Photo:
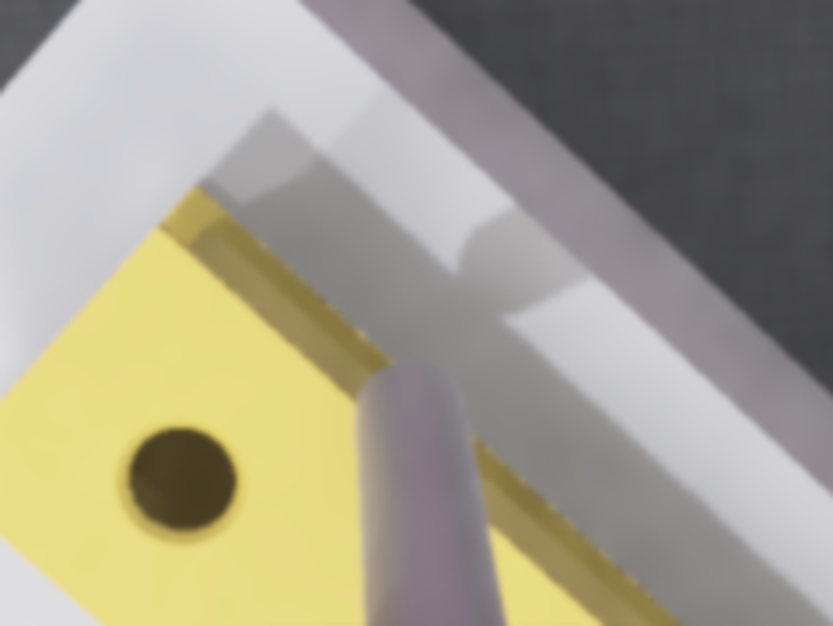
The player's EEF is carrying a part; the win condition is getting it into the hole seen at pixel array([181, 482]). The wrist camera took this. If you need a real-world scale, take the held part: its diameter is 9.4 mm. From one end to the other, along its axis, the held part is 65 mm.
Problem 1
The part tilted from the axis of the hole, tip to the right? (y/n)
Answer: No
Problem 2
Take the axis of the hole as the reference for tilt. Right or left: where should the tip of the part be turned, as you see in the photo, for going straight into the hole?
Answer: right
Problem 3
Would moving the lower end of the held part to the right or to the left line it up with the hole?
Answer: Left
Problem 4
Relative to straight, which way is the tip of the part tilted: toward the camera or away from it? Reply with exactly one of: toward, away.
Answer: toward
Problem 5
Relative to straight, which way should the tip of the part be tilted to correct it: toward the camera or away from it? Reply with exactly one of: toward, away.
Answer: away
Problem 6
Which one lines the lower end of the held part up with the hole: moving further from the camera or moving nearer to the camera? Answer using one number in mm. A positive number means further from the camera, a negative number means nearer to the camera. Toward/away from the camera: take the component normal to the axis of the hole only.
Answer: 12
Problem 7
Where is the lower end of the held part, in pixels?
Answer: [410, 414]
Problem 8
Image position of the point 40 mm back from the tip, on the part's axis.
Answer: [432, 599]
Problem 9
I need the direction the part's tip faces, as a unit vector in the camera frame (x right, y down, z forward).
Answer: [0.00, -0.32, 0.95]
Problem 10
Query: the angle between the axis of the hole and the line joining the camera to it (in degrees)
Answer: 17°
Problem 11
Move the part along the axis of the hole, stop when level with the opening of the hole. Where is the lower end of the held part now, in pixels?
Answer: [411, 408]
